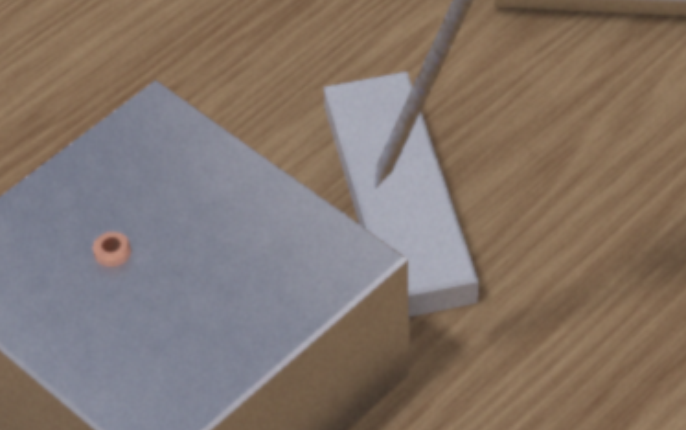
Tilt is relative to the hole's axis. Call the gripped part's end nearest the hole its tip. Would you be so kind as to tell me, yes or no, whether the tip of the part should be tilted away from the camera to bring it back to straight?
Yes
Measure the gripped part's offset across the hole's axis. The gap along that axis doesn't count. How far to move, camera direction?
8.8 mm away from the camera.
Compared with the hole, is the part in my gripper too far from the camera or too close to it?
It's too close to the camera.
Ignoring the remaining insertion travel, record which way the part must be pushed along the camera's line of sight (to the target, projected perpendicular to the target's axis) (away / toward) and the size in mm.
Away, 8.8 mm
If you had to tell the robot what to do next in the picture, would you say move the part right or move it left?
I'd say move it left.
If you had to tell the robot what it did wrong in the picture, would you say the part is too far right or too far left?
I'd say it's too far right.
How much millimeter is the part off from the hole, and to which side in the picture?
40.6 mm to the right
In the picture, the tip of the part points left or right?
left
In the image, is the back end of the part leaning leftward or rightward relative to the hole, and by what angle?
Rightward, 23°
